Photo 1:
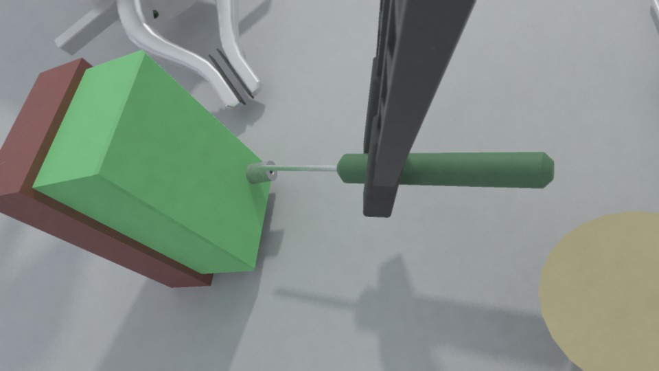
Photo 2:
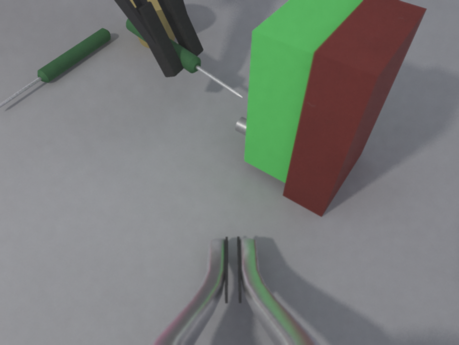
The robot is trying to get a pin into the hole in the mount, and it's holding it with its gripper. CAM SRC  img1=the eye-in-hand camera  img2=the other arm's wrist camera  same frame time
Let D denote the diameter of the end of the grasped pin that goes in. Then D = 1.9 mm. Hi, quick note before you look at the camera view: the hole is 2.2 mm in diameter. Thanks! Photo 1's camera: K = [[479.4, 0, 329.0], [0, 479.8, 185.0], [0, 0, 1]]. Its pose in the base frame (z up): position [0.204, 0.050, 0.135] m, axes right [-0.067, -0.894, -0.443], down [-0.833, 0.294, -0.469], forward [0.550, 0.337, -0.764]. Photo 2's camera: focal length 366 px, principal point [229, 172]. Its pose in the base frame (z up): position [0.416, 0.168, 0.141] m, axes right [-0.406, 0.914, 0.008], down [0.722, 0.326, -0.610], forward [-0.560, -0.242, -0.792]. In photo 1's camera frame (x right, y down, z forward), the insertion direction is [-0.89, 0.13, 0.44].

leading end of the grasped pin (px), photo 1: [257, 167]
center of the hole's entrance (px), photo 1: [271, 170]
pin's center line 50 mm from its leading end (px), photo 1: [402, 168]
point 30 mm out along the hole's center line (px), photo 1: [350, 157]
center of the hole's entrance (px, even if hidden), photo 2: [239, 123]
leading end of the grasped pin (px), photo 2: [242, 97]
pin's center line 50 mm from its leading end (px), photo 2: [172, 50]
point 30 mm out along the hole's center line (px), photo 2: [189, 98]
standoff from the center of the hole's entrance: 2 mm
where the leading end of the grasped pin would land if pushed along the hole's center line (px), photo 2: [247, 99]
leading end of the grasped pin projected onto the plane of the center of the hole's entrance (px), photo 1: [251, 168]
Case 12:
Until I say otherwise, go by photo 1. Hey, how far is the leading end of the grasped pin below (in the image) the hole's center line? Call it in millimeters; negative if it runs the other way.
-2
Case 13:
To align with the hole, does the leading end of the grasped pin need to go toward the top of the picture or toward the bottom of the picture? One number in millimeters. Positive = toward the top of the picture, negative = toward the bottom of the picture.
-2
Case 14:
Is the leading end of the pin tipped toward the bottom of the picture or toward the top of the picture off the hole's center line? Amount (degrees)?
up, 8 degrees
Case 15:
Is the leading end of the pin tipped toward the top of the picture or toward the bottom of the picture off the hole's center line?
up
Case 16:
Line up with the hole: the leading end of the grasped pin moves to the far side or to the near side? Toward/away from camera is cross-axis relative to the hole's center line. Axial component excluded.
far side
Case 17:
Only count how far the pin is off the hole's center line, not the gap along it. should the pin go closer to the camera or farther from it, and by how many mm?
farther from the camera, 12 mm
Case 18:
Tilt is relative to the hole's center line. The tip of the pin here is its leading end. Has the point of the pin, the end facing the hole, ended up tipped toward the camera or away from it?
Away from it
